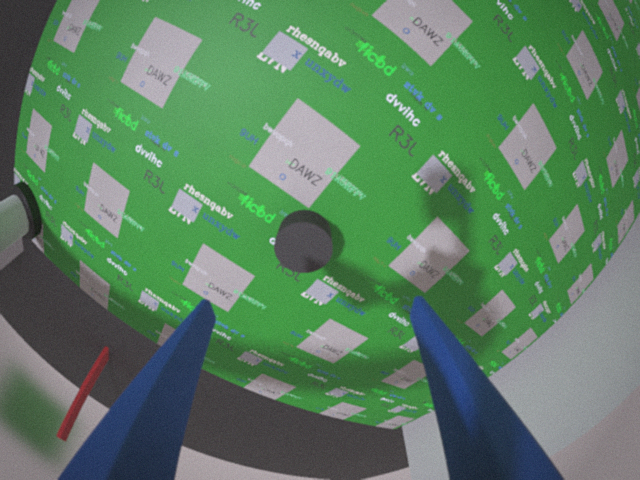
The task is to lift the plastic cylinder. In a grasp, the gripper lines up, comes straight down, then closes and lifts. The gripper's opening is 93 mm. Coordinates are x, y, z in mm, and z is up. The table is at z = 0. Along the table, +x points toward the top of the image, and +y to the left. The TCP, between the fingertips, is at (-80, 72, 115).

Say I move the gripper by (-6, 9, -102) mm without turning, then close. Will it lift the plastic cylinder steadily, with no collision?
Yes
